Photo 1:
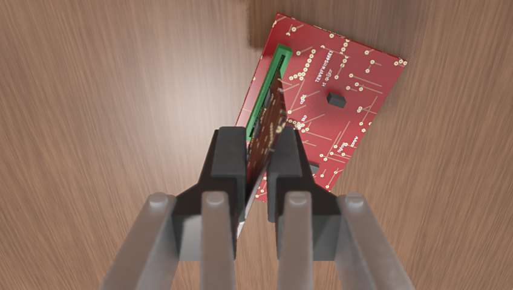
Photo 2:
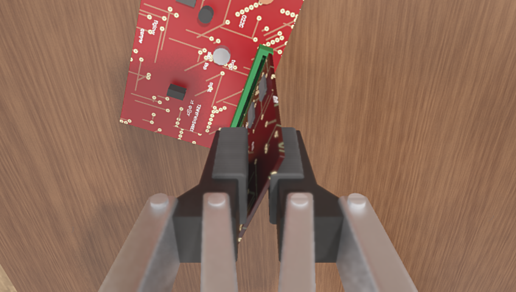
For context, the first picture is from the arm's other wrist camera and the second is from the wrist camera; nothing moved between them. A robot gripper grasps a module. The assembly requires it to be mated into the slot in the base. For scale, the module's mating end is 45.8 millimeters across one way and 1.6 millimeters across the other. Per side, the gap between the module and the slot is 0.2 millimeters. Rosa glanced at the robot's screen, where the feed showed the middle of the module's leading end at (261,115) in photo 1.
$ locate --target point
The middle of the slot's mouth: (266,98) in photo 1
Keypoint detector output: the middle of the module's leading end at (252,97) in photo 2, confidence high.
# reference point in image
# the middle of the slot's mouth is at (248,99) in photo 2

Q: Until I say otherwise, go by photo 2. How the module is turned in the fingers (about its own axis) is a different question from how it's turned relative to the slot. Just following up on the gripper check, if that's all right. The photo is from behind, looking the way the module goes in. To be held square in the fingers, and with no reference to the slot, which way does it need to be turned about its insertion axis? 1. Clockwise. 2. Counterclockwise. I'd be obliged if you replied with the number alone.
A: 2
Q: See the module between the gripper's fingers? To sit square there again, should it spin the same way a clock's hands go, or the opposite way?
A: It should spin the opposite way to a clock's hands, by 19°.
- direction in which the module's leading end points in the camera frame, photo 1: [0.03, -0.40, 0.91]
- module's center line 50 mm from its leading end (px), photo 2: (255,175)
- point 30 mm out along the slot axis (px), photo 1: (267,129)
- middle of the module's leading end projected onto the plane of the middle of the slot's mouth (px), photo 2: (253,90)
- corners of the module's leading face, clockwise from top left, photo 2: (268,53), (272,54), (239,134), (236,133)
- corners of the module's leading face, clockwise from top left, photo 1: (276,69), (279,70), (247,156), (244,155)
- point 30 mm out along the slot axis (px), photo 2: (246,130)
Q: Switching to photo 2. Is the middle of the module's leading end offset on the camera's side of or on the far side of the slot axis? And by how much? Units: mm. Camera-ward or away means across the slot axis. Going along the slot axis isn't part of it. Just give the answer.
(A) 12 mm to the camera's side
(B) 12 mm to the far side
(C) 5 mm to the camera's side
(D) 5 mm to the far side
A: C
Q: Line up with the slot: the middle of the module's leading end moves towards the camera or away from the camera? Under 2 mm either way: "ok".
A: away
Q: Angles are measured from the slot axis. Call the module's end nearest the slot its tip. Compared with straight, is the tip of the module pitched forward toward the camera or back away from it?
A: The tip is pitched forward toward the camera.
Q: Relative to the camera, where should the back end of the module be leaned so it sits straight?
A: Toward the camera
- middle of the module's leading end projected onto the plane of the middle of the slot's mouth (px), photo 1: (261,108)
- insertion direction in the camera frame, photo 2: [0.00, -0.53, 0.85]
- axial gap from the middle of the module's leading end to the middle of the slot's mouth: 7 mm
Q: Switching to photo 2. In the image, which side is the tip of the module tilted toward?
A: Left
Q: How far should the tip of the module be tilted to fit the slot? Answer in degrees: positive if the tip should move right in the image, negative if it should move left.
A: +2°
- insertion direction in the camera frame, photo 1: [0.00, -0.53, 0.85]
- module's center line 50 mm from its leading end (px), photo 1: (259,162)
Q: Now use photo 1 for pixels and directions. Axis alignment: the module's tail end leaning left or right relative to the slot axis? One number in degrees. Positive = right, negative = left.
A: -1
